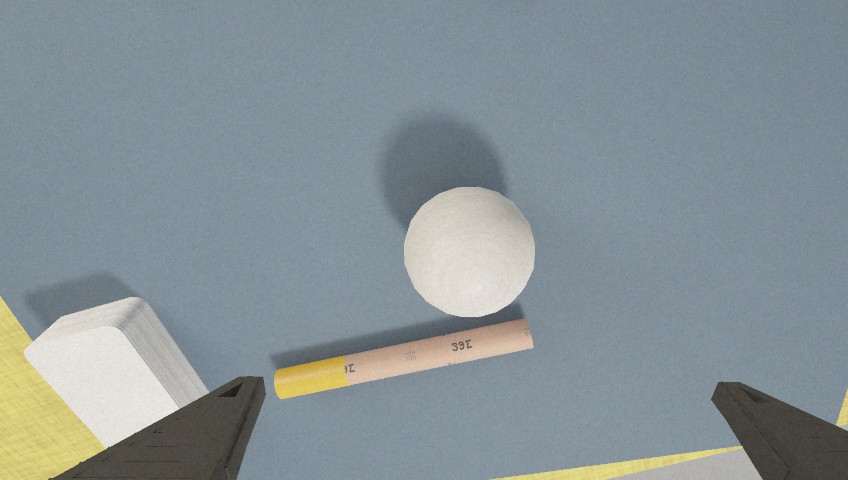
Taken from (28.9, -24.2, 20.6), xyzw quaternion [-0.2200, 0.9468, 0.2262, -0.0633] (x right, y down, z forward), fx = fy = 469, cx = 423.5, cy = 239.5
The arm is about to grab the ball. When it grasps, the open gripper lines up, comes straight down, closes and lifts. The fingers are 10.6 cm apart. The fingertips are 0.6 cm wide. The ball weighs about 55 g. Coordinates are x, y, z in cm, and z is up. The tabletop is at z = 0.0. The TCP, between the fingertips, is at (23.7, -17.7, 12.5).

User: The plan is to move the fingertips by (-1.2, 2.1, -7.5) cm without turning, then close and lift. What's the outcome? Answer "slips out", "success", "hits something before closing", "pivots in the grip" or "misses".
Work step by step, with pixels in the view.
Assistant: Open fingertips: (331, 292) and (595, 297)
Their height above the table: 5.0 cm
Way in: clear.
The fingers overlap it by 0.6 cm from their tips.
They meet a corner or a slope.
That's too steep for friction to hold.
Answer: slips out
